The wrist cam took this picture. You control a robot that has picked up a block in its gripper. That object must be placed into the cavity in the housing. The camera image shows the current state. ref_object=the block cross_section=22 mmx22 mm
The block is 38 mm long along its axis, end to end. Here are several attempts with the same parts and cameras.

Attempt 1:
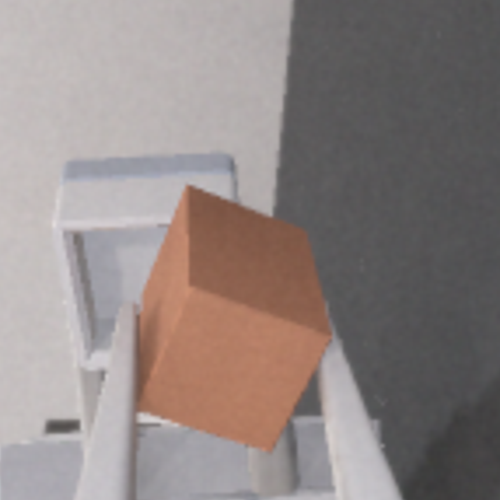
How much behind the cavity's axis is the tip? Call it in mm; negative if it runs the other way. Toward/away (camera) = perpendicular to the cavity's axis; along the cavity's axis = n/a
-11.6
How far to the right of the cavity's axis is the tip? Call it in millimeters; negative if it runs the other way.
12.2
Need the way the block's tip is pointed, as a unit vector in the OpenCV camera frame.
[-0.10, -0.58, 0.81]

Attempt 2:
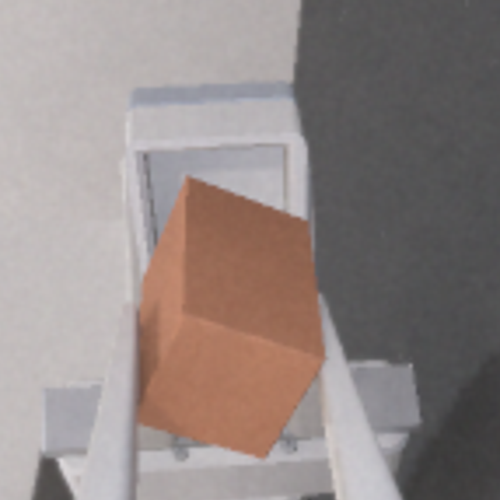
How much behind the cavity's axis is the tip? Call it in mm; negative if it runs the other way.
-7.0
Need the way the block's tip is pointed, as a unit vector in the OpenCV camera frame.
[-0.07, -0.69, 0.72]

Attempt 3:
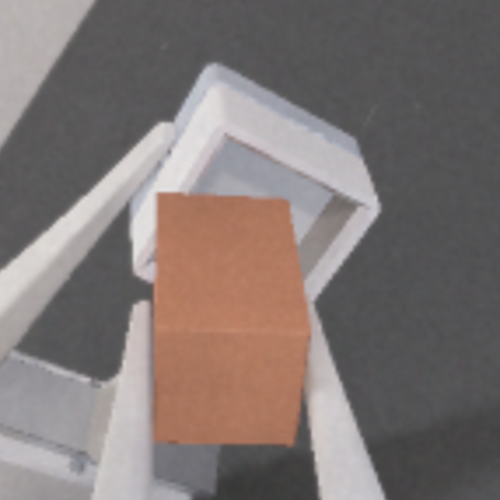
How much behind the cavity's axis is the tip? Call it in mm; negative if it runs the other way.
-0.8
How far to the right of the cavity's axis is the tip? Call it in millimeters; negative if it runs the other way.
-6.8
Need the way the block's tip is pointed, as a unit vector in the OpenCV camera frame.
[-0.10, -0.68, 0.73]
